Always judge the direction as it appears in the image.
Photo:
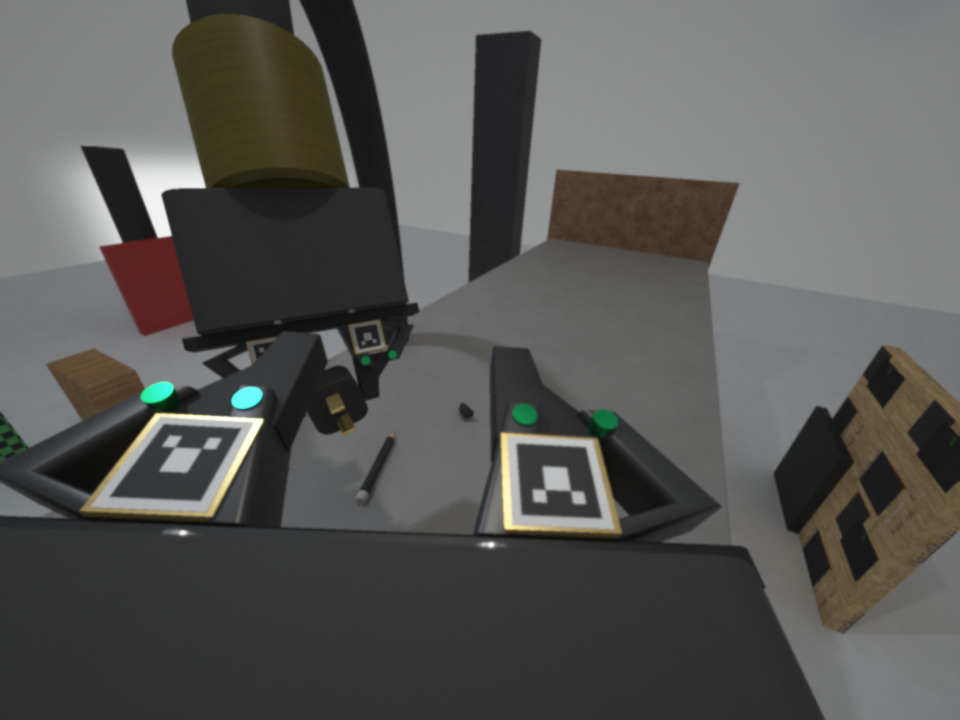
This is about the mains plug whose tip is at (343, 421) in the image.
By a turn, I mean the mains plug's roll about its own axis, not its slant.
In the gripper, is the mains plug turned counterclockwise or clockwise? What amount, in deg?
13° counterclockwise

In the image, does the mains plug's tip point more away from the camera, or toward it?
toward
